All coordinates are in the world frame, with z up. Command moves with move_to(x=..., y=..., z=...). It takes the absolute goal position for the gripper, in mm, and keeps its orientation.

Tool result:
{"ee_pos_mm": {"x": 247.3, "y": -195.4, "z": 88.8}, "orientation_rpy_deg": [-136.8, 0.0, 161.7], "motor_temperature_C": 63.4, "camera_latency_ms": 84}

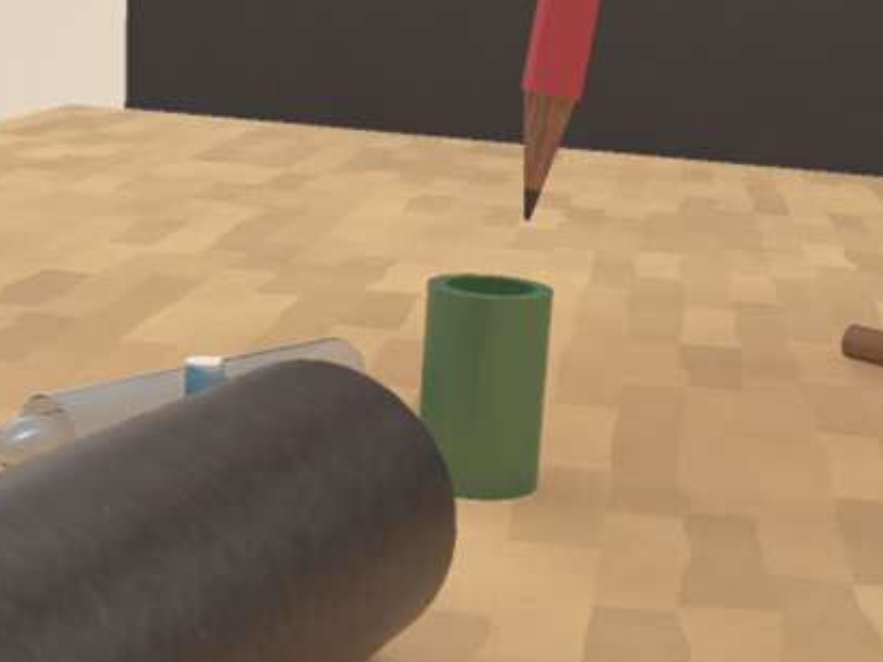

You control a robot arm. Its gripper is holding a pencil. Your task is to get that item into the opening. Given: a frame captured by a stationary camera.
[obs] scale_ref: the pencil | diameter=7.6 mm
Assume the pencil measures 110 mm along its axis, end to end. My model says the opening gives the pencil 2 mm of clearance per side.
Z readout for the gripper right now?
88.8

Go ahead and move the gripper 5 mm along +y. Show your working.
Now at {"x": 247.3, "y": -195.4, "z": 88.8}
Move by {"x": 0.0, "y": 5.0, "z": 0.0}
x: 247.3 + 0.0 = 247.3
y: -195.4 + 5.0 = -190.4
z: 88.8 + 0.0 = 88.8
Answer: move_to(x=247.3, y=-190.4, z=88.8)
